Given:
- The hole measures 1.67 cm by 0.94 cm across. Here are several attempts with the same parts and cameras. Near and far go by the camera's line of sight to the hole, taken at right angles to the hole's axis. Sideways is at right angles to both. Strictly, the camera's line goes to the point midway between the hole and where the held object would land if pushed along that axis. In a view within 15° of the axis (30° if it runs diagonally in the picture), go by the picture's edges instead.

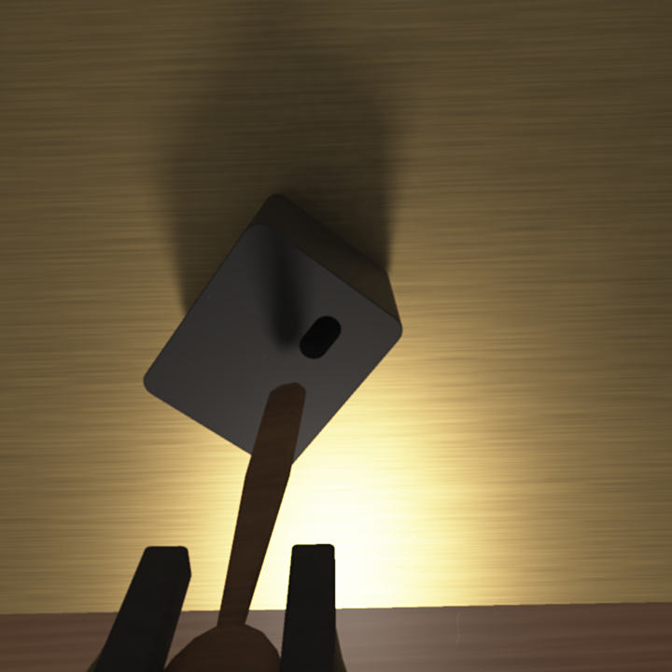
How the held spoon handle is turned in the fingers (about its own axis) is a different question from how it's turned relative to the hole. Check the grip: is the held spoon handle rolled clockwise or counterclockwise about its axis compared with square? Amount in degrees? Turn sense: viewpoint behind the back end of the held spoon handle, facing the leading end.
12 degrees counterclockwise
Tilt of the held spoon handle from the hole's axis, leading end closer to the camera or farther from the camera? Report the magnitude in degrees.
4 degrees closer
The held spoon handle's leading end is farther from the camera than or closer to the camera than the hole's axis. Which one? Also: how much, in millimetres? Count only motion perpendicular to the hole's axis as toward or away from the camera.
14.6 mm farther
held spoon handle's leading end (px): (289, 387)
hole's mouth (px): (320, 337)
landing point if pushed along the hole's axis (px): (291, 374)
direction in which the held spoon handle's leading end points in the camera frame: [0.06, -0.44, 0.90]

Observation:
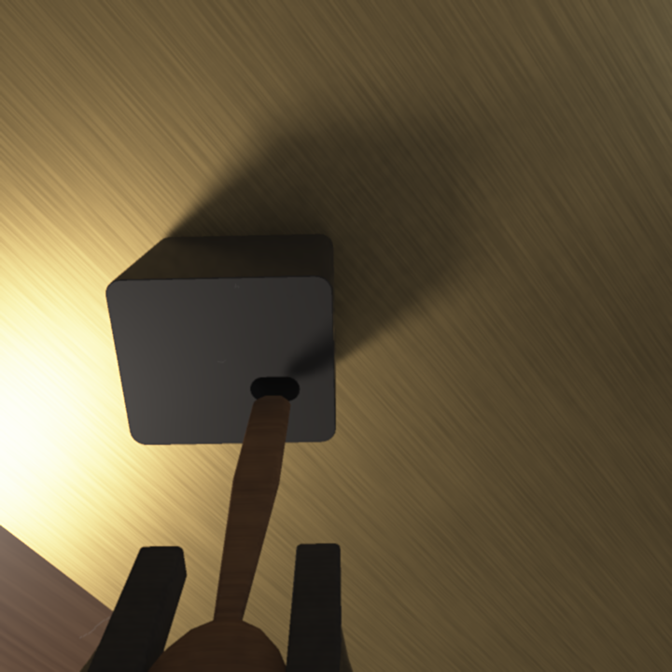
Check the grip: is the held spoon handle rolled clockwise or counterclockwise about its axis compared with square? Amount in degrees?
0 degrees
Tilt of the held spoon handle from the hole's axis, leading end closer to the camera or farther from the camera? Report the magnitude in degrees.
0 degrees
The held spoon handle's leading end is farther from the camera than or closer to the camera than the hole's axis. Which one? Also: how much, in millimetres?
0.0 mm
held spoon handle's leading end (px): (272, 399)
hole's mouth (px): (275, 389)
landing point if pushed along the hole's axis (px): (275, 389)
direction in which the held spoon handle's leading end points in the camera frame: [0.00, -0.38, 0.93]

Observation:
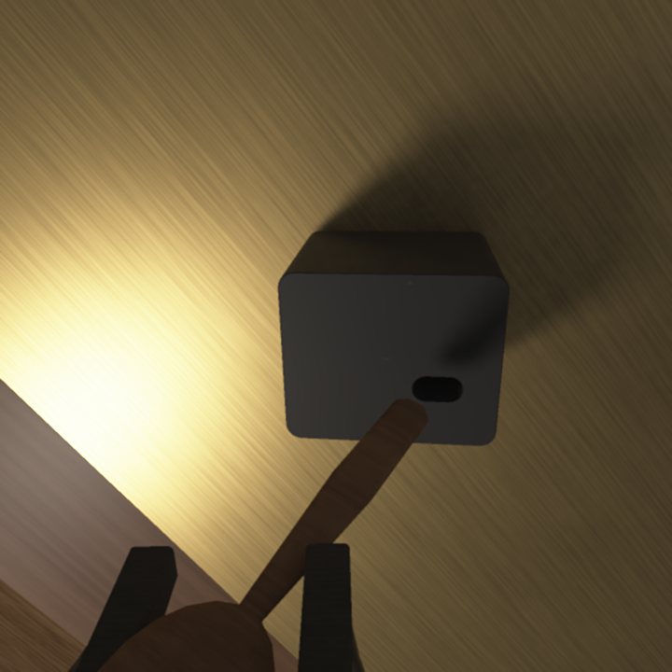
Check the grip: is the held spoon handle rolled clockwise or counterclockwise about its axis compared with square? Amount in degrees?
19 degrees clockwise
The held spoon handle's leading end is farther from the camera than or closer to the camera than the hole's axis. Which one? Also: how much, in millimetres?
1.1 mm closer
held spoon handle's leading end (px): (415, 406)
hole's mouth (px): (437, 389)
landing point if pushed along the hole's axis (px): (415, 387)
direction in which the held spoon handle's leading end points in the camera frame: [0.47, -0.36, 0.81]

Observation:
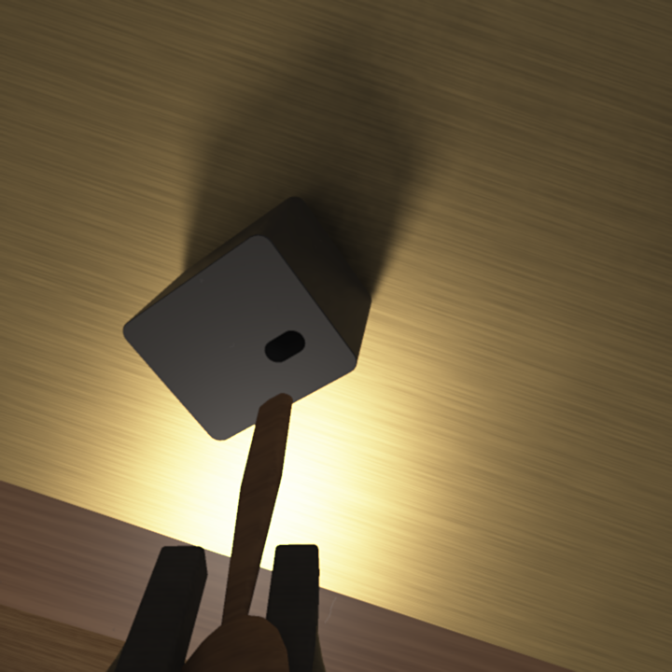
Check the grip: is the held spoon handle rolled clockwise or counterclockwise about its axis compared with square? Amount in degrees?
29 degrees counterclockwise
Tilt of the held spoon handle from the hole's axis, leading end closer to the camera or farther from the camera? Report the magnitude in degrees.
6 degrees farther
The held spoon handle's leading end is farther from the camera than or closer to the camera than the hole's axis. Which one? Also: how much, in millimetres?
2.9 mm farther
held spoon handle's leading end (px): (276, 399)
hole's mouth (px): (284, 346)
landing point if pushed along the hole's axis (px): (294, 359)
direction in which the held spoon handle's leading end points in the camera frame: [0.00, -0.38, 0.93]

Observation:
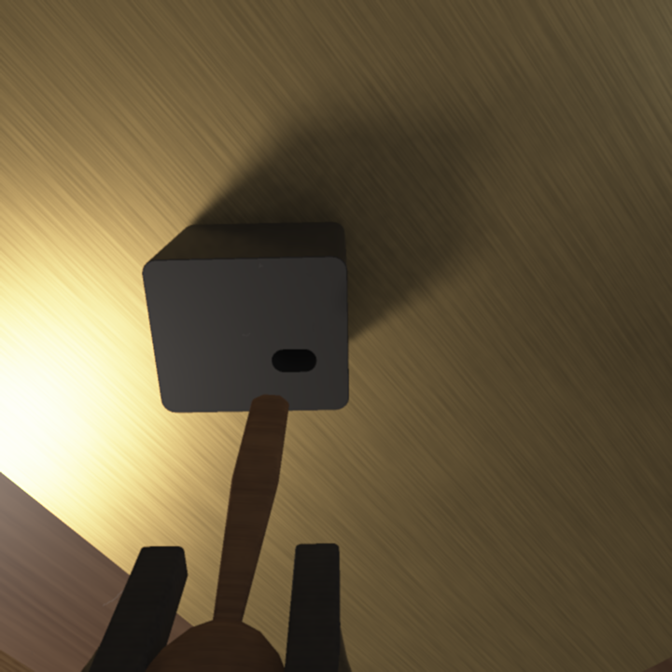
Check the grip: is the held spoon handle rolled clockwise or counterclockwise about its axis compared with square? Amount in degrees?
5 degrees clockwise
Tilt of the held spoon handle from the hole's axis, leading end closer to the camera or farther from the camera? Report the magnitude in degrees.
0 degrees
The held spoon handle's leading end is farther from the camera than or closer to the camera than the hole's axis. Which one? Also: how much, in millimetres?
1.2 mm farther
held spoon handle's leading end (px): (271, 398)
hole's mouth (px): (294, 360)
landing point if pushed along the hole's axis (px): (279, 361)
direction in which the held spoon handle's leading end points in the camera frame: [0.00, -0.38, 0.92]

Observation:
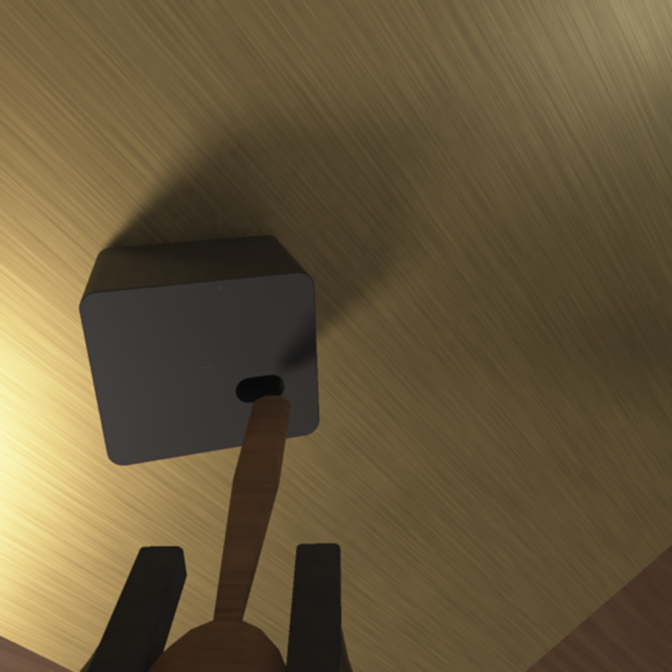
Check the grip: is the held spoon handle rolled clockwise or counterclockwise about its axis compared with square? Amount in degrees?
0 degrees
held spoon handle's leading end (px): (272, 399)
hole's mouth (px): (260, 388)
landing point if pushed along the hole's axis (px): (267, 387)
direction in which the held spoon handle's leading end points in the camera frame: [0.00, -0.38, 0.93]

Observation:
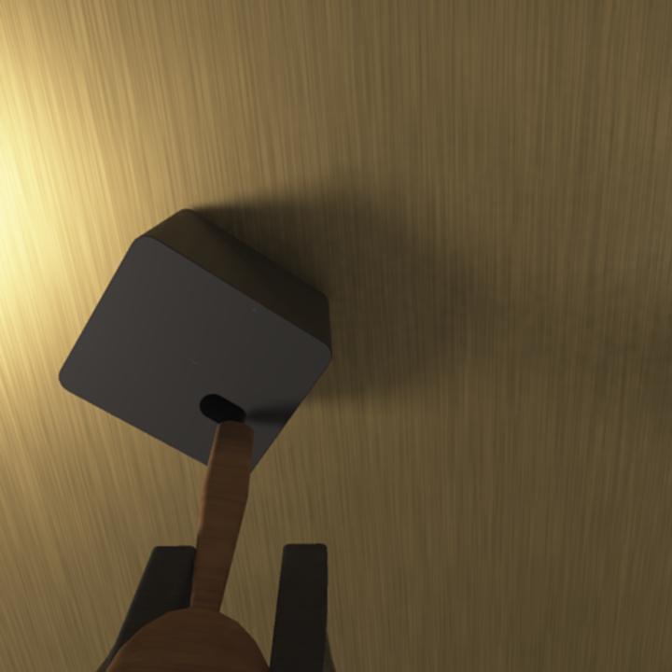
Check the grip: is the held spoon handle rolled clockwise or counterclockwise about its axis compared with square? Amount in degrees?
16 degrees clockwise
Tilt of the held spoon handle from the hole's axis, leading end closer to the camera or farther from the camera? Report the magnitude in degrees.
6 degrees farther
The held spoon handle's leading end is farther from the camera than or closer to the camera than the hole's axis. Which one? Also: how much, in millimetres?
1.3 mm farther
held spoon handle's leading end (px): (236, 426)
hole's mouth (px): (223, 412)
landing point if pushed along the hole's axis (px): (238, 419)
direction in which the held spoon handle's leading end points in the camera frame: [-0.09, -0.25, 0.96]

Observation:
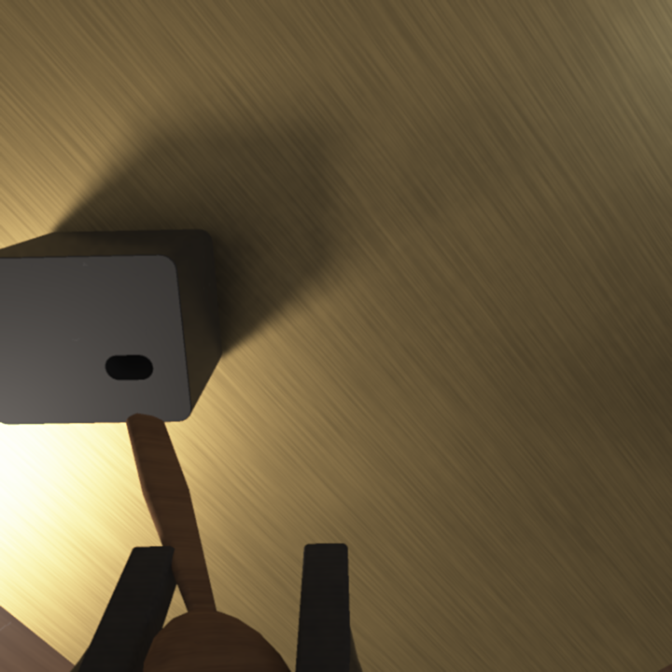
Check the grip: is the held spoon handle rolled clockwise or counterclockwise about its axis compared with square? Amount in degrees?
24 degrees clockwise
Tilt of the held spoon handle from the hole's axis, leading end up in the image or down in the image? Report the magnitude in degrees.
1 degree up
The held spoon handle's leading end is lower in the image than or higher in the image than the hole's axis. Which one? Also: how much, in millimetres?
8.9 mm lower
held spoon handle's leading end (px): (144, 418)
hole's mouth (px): (129, 367)
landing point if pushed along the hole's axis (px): (162, 391)
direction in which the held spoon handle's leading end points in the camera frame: [-0.41, -0.30, 0.86]
